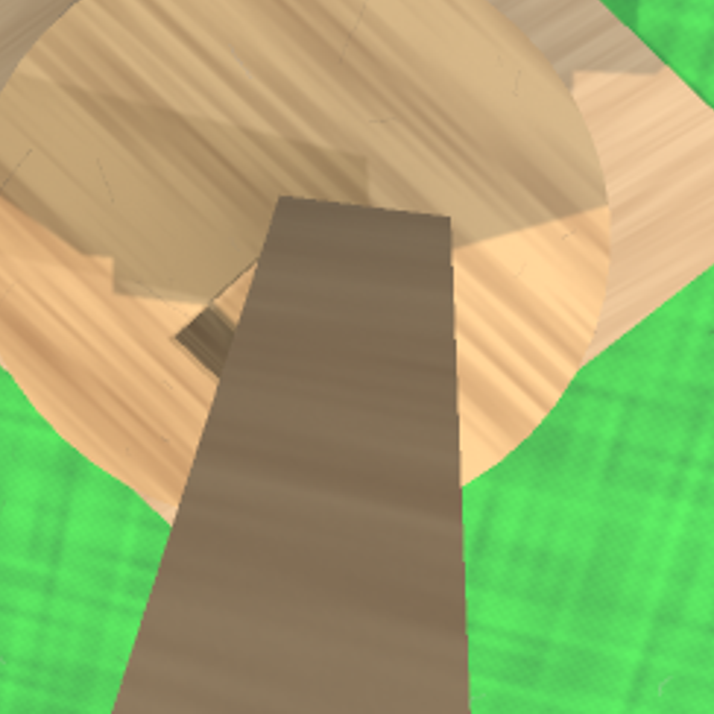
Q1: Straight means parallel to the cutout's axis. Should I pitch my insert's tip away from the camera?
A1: Yes.
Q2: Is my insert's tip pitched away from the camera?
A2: No.
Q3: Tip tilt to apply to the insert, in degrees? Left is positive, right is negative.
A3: +13°
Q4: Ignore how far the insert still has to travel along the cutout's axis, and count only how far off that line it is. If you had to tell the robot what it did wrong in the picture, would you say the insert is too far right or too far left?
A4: I'd say it's too far right.
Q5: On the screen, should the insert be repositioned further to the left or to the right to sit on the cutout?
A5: It should be repositioned further to the left.
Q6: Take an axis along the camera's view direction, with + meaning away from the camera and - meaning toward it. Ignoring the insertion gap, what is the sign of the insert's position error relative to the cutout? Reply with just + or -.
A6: -
